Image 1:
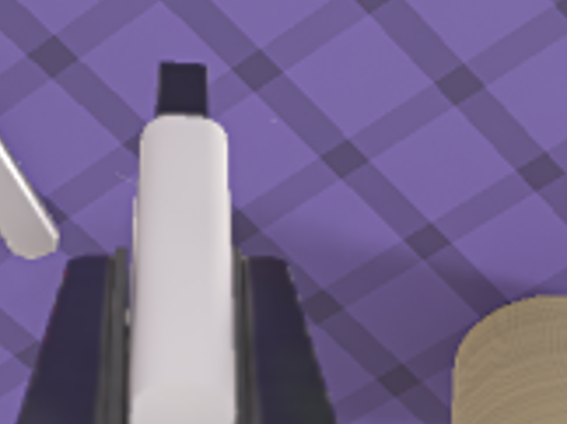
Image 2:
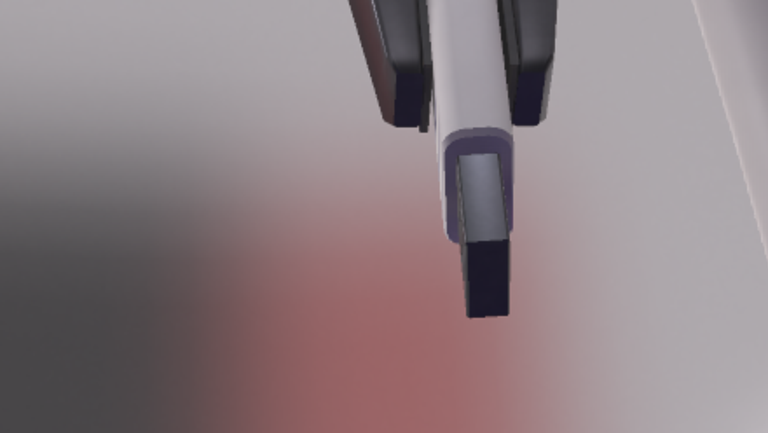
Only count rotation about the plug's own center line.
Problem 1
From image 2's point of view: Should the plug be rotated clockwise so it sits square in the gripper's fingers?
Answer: yes

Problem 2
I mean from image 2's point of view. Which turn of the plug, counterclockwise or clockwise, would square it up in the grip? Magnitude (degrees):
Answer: 4.6° clockwise

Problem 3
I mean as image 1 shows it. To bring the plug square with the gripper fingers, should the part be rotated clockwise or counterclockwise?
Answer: counterclockwise

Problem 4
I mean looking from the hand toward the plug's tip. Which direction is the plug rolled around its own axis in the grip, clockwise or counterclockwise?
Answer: clockwise
